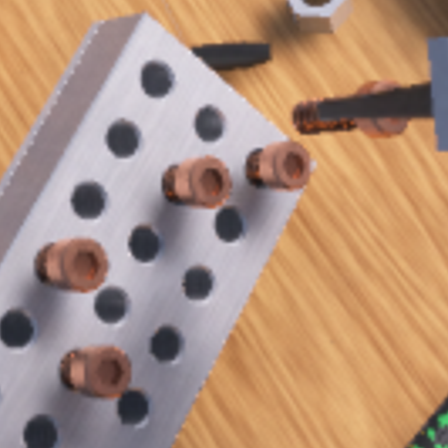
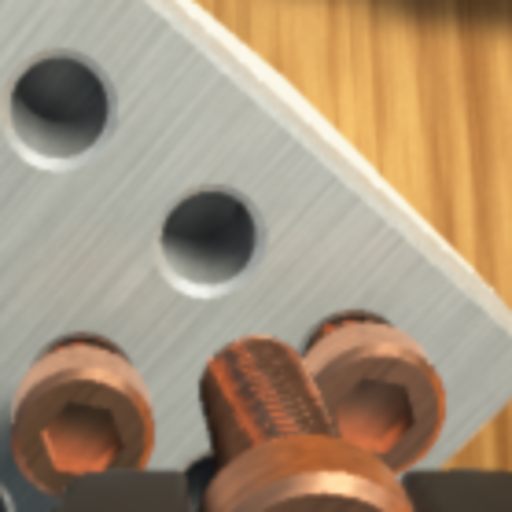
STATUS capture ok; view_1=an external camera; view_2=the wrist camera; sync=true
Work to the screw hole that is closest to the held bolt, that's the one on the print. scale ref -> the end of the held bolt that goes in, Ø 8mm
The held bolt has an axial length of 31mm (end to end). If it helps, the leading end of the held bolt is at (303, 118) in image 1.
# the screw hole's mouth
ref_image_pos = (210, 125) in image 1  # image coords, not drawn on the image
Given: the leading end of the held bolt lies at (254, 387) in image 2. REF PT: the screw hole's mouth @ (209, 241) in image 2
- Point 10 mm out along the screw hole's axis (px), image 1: (234, 123)
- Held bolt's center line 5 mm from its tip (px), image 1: (317, 116)
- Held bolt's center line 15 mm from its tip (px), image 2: (280, 469)
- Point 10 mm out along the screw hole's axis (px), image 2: (218, 272)
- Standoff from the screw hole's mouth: 36.4 mm
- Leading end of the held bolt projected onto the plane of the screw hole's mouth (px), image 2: (212, 249)
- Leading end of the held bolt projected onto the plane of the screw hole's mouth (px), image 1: (212, 128)
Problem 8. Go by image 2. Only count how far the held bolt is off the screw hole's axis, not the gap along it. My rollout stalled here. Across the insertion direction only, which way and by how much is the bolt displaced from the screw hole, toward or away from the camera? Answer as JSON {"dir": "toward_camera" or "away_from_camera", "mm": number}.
{"dir": "away_from_camera", "mm": 0.8}
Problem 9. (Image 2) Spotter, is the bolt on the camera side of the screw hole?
No
